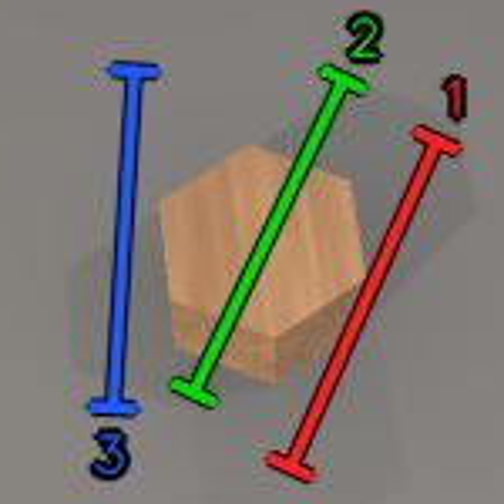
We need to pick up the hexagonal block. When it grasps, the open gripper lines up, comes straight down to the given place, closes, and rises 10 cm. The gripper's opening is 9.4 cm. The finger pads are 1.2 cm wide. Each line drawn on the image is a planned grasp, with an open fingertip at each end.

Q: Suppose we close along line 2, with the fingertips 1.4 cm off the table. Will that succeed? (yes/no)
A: yes
